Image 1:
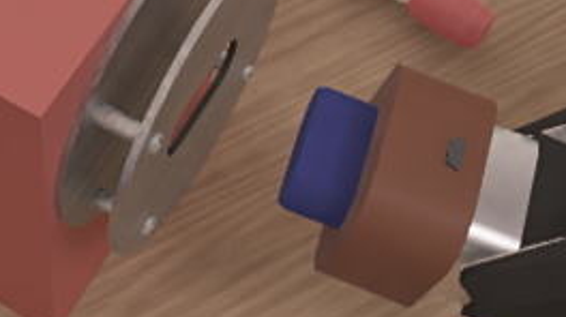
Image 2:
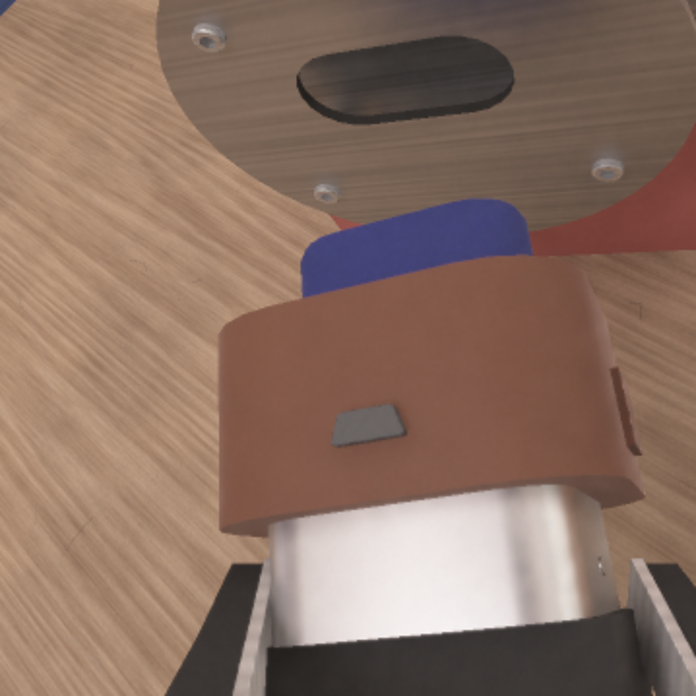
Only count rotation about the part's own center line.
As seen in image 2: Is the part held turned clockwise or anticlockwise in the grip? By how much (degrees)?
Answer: anticlockwise, 22 deg
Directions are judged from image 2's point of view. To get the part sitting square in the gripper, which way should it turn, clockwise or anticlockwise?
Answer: clockwise
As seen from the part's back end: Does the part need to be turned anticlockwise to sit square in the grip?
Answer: no
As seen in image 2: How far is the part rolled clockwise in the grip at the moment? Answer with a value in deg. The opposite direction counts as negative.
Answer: -22
